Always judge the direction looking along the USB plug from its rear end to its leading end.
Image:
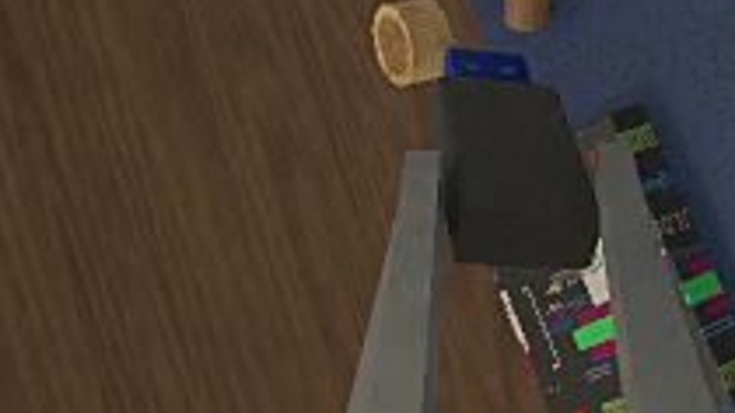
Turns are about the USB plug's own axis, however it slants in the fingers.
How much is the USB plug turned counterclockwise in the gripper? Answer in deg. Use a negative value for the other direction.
-14
